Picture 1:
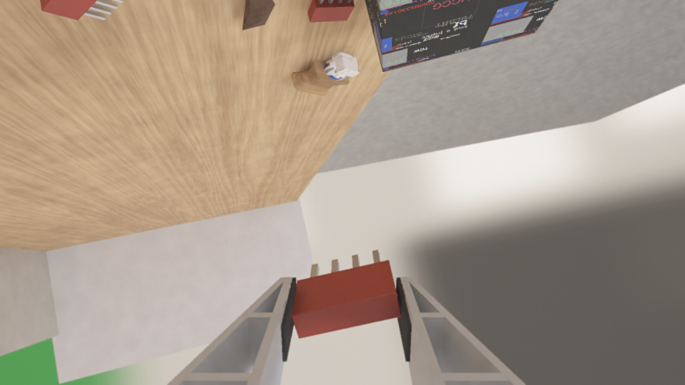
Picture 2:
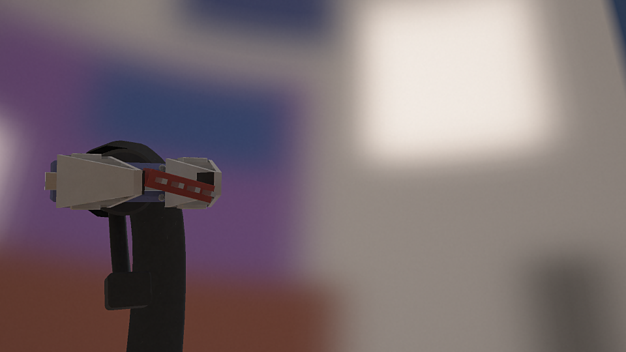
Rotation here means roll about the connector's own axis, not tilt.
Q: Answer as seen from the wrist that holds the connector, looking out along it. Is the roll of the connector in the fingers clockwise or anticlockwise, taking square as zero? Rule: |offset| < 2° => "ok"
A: anticlockwise
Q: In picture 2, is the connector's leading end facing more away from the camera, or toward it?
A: toward
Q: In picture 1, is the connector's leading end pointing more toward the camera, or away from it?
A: away
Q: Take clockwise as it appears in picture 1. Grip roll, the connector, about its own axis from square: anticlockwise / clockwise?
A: anticlockwise
